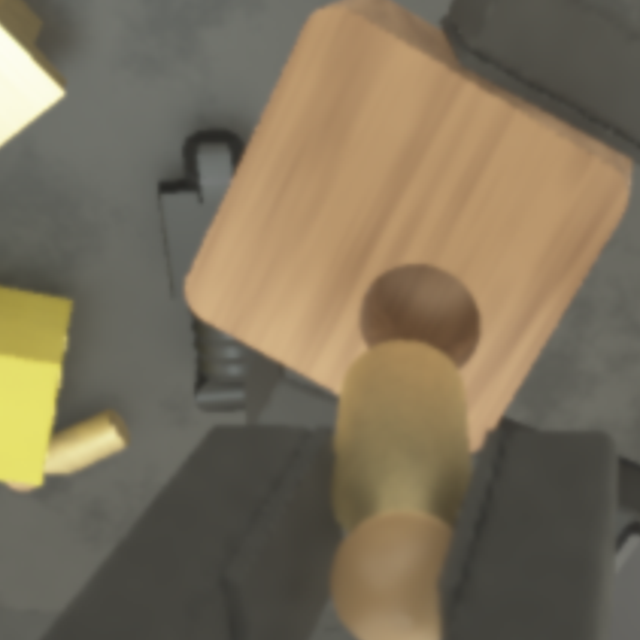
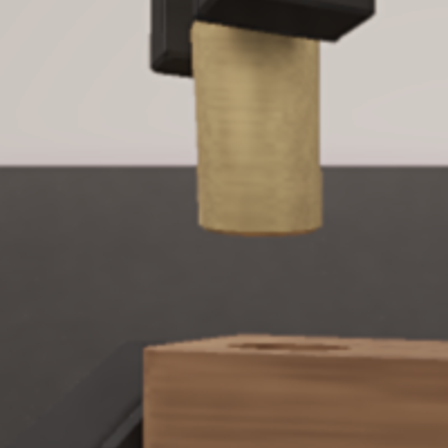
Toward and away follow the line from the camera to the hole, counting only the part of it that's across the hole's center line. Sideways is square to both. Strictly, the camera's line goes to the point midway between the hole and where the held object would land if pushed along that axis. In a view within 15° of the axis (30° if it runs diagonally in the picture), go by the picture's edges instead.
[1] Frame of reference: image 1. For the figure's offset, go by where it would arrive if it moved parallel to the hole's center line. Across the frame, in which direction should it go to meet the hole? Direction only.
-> left
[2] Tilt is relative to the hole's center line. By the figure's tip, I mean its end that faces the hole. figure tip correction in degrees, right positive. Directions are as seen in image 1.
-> 11
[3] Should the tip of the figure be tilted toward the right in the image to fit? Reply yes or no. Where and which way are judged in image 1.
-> yes
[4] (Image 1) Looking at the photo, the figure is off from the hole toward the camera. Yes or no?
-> No
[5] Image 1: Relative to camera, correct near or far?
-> Near
